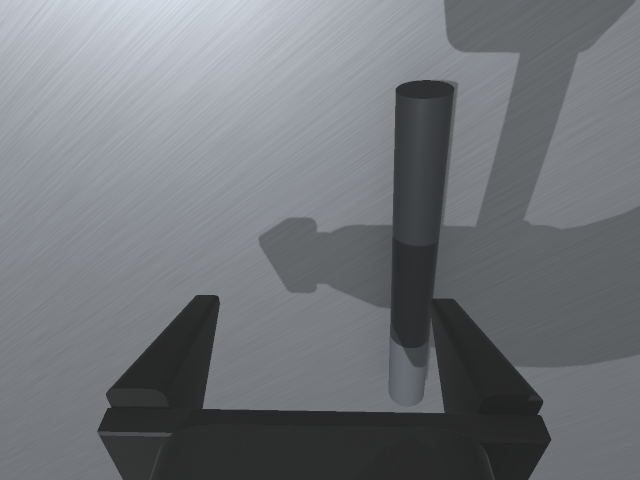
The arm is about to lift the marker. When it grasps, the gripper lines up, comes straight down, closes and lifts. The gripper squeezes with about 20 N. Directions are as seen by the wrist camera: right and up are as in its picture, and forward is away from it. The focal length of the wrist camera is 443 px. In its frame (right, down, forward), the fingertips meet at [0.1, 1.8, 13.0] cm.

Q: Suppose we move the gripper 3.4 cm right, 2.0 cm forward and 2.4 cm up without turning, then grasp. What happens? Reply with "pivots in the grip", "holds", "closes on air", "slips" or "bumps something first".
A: holds

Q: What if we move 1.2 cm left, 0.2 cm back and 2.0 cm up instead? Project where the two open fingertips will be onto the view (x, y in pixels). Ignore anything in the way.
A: [175, 231] and [389, 234]

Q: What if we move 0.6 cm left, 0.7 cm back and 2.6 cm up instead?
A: [193, 209] and [415, 211]

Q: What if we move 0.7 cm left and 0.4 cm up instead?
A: [196, 288] and [406, 291]

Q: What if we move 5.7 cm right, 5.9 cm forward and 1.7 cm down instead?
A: [383, 321] and [529, 323]

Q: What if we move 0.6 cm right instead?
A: [240, 300] and [452, 303]
